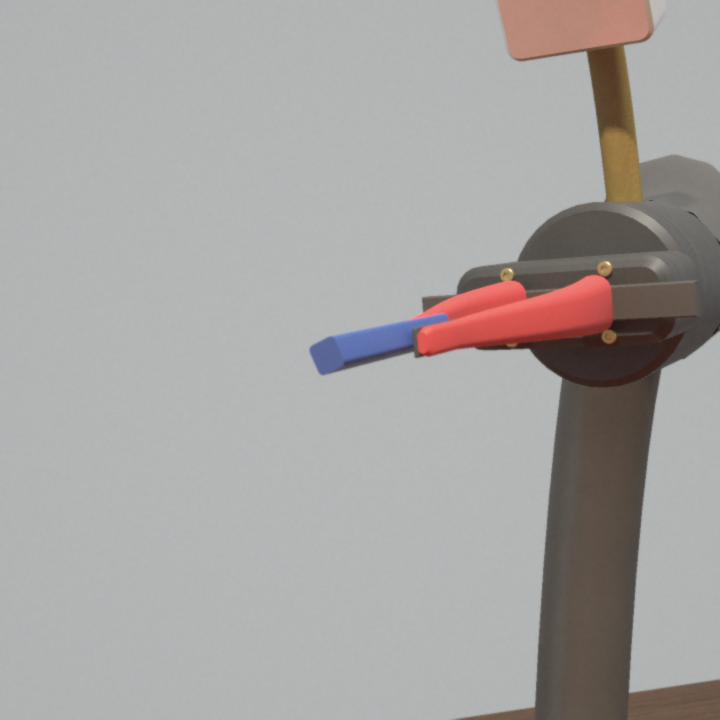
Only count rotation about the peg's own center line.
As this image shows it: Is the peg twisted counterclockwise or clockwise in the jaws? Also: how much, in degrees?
counterclockwise, 22°
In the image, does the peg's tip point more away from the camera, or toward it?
toward
